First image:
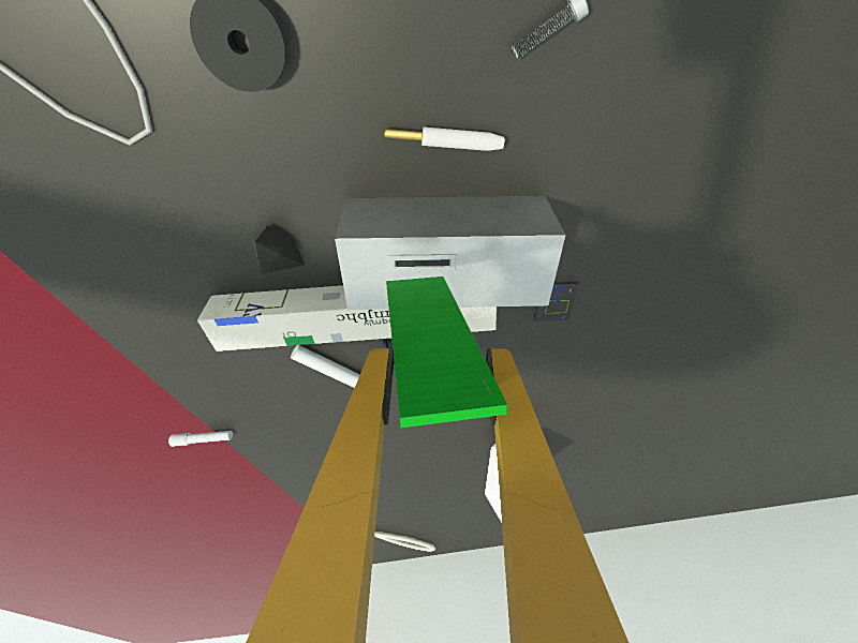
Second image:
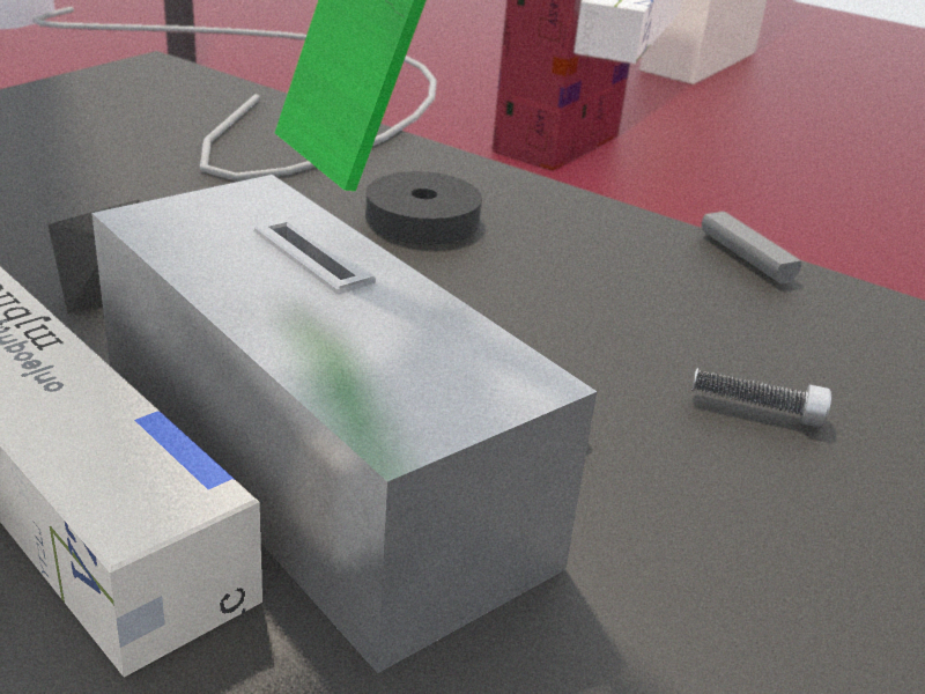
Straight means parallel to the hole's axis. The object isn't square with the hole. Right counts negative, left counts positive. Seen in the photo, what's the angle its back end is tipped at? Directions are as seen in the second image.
-18°
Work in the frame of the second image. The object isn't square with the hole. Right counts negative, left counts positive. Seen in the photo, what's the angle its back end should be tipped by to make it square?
18°
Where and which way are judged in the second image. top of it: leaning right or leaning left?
right
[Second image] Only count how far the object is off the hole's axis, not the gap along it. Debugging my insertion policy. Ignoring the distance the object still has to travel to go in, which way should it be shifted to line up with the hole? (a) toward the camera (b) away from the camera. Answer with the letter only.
a
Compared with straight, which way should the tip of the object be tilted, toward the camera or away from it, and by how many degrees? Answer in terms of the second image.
Away from the camera, 4°
